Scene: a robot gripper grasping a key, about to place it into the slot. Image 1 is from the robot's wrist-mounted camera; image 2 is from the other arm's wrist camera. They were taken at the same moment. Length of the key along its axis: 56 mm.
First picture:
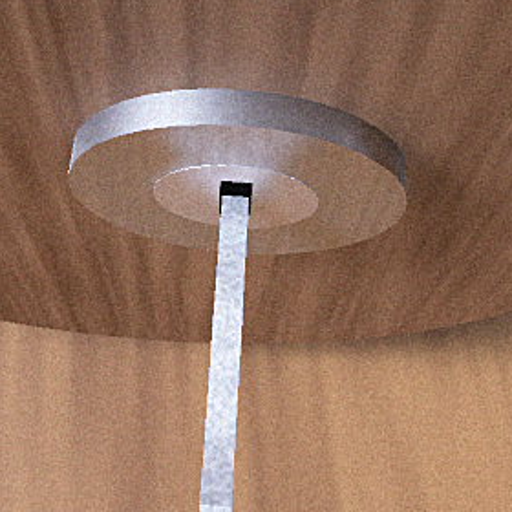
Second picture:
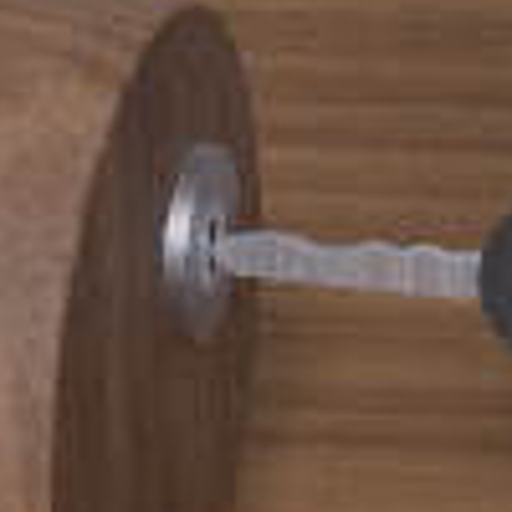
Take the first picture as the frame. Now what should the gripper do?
It's lined up and straight, so push it straight in.
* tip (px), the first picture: (235, 201)
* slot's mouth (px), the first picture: (235, 198)
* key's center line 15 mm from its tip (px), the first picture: (220, 423)
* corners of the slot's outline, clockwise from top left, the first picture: (220, 179), (253, 182), (249, 215), (219, 213)
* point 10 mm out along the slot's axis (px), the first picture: (226, 340)
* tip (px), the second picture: (213, 247)
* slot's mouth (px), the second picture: (212, 246)
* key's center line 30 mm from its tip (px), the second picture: (454, 271)
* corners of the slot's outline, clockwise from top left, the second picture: (214, 217), (215, 265), (210, 274), (209, 226)
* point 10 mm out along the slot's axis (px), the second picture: (291, 254)
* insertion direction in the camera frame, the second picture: [-0.98, -0.09, 0.19]
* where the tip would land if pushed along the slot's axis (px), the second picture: (212, 247)
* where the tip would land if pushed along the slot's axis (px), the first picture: (235, 199)
